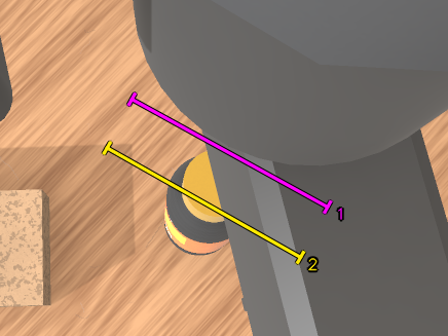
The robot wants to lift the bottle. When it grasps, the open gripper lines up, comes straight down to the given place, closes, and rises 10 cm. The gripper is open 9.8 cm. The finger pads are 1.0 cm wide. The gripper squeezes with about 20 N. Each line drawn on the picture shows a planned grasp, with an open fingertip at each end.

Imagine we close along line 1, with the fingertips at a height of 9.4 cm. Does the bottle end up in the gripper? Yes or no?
No
